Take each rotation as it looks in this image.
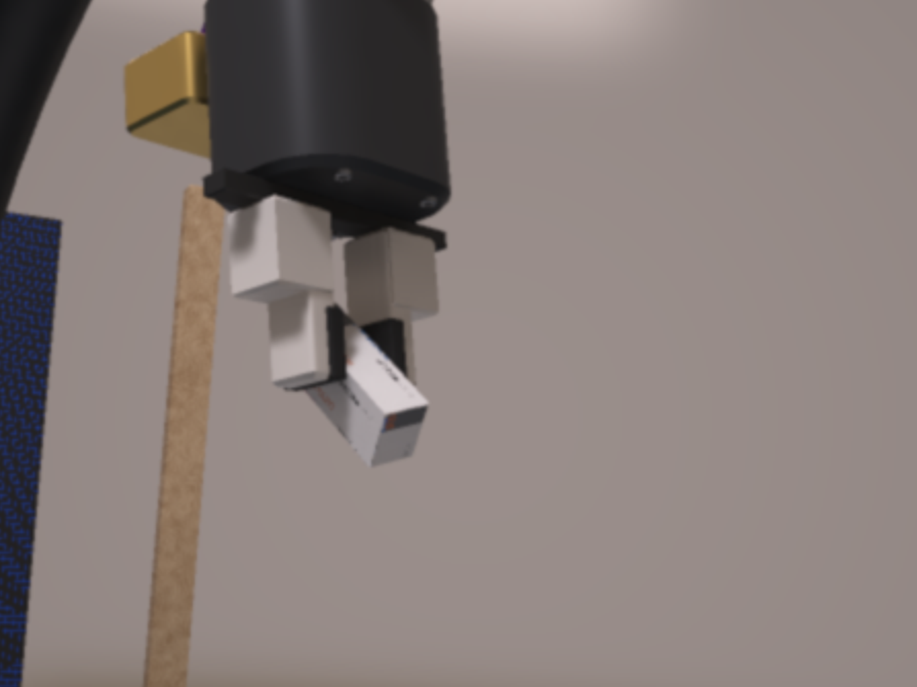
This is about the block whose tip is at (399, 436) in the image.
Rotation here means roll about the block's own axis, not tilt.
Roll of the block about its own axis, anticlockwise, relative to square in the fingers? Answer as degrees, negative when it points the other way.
20
